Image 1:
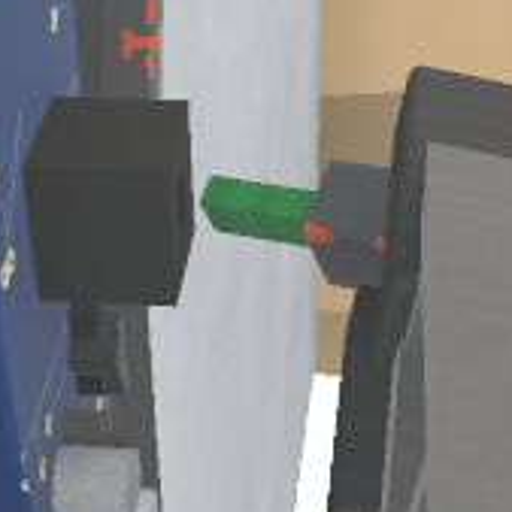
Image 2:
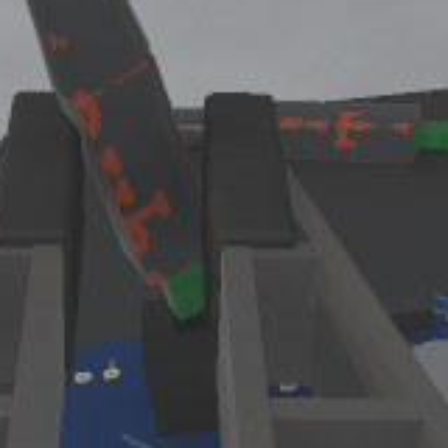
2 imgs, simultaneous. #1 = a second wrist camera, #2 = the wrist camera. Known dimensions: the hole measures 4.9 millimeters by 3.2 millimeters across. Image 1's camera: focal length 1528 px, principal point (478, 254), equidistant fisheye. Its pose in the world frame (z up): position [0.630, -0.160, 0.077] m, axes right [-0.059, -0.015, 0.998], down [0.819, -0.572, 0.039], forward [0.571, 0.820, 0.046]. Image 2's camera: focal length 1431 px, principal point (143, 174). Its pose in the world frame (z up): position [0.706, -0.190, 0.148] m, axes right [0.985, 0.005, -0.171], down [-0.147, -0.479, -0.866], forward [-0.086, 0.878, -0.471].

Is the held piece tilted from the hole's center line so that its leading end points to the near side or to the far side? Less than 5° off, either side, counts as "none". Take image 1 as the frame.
Far side
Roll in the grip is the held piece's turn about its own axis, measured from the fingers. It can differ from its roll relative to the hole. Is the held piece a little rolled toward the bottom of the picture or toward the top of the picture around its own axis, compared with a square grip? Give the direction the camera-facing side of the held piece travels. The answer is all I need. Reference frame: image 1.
Down
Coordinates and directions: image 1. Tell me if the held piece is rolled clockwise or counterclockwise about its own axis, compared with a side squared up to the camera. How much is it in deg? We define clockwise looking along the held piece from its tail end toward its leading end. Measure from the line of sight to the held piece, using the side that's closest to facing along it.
29° clockwise
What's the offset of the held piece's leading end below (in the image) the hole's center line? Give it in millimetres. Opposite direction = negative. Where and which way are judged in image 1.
-0.1
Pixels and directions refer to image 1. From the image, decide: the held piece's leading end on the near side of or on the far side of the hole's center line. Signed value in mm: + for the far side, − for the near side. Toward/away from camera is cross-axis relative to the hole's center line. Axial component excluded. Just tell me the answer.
-0.2
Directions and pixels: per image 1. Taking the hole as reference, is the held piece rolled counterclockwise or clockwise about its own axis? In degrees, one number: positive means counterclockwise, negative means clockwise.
+26
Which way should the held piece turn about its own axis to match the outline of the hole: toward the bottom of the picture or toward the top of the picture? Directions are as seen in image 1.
Up
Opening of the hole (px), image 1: (182, 202)
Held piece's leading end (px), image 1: (212, 203)
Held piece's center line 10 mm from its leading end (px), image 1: (329, 222)
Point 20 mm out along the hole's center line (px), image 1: (436, 212)
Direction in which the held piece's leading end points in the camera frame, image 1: [-0.95, -0.16, 0.28]
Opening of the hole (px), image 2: (197, 320)
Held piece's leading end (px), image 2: (192, 303)
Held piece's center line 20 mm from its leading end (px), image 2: (147, 186)
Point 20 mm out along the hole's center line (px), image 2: (167, 162)
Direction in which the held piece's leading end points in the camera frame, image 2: [0.25, 0.64, 0.73]
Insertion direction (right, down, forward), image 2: [0.17, 0.87, 0.47]
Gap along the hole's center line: 2.4 mm
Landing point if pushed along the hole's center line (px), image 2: (195, 321)
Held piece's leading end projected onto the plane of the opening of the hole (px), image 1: (181, 202)
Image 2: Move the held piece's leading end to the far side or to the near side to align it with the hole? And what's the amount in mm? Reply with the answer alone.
0.1 mm to the far side
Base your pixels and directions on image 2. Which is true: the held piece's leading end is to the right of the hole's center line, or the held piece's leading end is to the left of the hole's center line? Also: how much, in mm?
0.2 mm left
